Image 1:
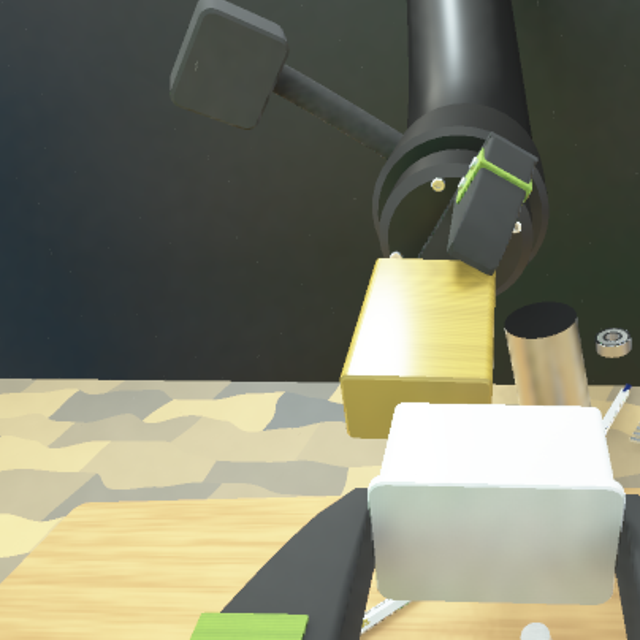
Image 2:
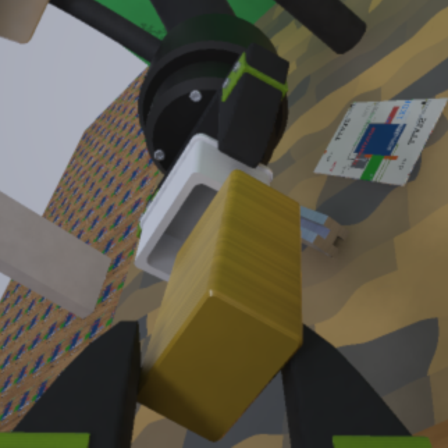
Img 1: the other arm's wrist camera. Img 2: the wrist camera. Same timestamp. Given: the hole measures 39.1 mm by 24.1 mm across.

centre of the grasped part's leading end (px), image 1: [417, 411]
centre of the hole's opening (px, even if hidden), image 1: [497, 457]
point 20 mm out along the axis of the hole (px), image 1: [498, 399]
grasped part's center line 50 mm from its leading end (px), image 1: [435, 293]
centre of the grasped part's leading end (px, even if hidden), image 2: [236, 231]
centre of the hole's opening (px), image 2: [201, 238]
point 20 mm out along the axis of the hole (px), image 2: [197, 280]
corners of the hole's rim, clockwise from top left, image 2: [197, 180], [261, 213], [204, 291], [143, 262]
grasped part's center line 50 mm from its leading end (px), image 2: [214, 362]
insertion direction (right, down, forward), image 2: [0.06, -0.41, 0.91]
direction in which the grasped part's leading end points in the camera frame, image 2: [0.15, -0.36, 0.92]
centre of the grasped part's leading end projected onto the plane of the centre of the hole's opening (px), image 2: [236, 198]
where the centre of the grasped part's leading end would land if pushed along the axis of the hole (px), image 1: [407, 462]

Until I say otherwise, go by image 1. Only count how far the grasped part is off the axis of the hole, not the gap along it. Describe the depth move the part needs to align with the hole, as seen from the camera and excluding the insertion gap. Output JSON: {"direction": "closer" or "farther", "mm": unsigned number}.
{"direction": "closer", "mm": 3.9}

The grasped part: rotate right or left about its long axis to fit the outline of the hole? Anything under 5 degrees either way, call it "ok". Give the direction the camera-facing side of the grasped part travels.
ok

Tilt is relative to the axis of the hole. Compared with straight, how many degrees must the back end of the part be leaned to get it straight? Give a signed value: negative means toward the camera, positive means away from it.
+6°

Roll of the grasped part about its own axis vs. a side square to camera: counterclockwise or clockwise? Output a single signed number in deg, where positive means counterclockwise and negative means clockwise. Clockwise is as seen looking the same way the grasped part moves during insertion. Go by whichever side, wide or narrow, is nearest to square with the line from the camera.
-8

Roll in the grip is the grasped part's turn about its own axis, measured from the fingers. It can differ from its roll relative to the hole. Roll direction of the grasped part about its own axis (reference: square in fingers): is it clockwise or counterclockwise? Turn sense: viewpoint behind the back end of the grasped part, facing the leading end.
clockwise
